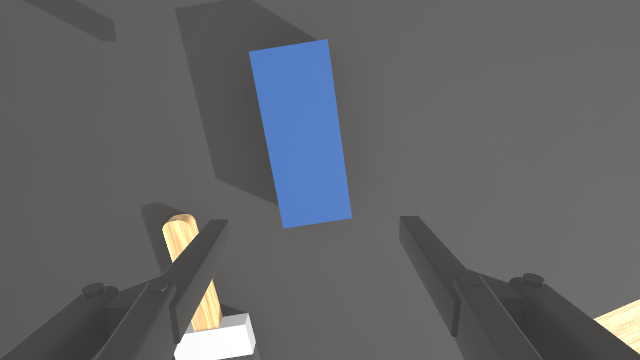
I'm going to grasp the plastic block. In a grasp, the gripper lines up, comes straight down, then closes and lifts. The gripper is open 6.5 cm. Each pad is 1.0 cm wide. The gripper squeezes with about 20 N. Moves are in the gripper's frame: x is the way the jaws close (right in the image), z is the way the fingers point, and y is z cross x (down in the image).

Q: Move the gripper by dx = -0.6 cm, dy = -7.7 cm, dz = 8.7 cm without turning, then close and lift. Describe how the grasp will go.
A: It slips out as the fingers close.
